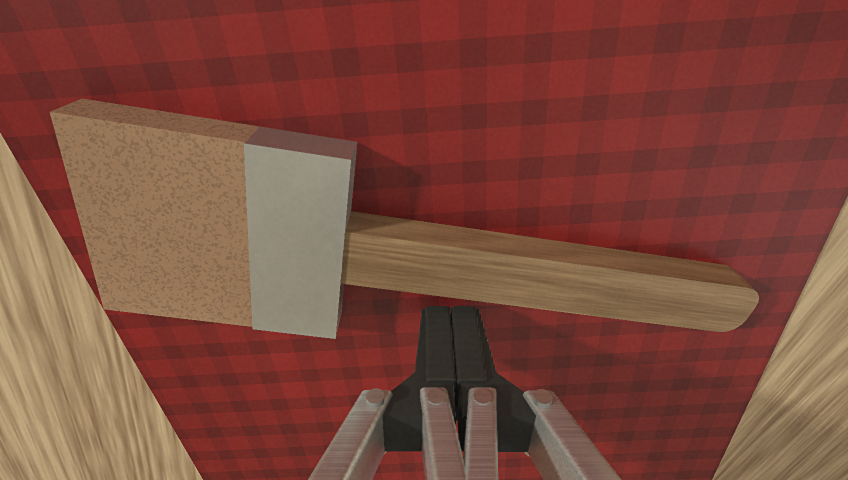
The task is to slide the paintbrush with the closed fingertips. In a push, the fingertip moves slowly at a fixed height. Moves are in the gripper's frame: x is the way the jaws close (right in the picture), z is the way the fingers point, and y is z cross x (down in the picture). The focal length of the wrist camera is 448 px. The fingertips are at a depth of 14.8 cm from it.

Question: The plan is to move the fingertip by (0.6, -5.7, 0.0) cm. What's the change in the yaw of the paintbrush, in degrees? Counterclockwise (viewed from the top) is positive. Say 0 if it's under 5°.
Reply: 33

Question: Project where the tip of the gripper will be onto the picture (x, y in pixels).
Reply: (482, 163)

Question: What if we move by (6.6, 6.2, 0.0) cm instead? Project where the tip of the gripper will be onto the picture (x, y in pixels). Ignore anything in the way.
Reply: (606, 441)

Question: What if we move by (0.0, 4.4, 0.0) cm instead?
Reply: (444, 412)

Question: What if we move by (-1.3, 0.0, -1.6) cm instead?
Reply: (410, 362)

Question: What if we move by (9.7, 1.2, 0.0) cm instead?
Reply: (728, 353)
